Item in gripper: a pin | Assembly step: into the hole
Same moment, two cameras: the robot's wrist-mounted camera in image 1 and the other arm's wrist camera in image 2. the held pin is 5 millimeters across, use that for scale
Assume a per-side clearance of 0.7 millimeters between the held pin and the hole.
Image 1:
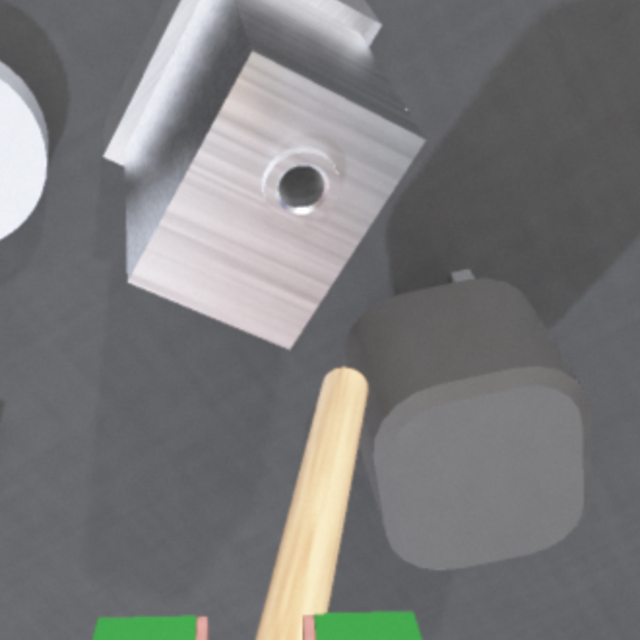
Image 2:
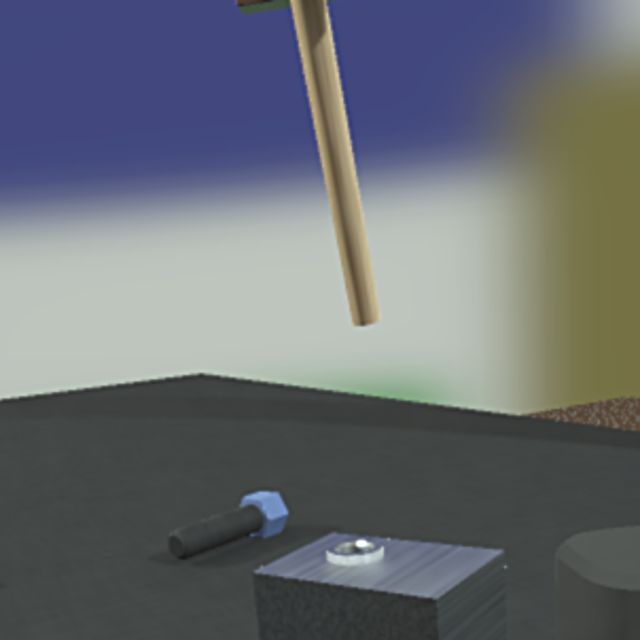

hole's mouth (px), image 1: (302, 188)
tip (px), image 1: (345, 388)
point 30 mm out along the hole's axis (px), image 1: (339, 298)
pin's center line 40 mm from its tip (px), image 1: (290, 632)
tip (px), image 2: (366, 320)
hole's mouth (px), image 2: (354, 547)
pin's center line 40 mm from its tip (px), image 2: (319, 63)
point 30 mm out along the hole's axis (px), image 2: (342, 385)
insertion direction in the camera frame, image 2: [0.09, 0.96, 0.27]
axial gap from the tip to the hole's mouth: 40.8 mm
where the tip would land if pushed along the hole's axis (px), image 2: (381, 547)
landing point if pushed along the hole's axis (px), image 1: (294, 222)
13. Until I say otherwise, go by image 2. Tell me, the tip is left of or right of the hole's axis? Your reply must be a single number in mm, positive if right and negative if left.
4.9
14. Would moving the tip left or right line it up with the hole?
left
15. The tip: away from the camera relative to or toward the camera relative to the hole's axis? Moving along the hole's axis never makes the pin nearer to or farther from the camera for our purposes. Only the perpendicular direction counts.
toward
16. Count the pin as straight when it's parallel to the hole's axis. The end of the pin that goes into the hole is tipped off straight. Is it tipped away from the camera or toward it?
away
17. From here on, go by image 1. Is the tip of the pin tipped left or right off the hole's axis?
right
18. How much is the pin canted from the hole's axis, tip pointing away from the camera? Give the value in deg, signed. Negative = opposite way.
11
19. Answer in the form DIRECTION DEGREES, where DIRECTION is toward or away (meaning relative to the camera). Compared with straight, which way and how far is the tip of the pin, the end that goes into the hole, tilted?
away 11
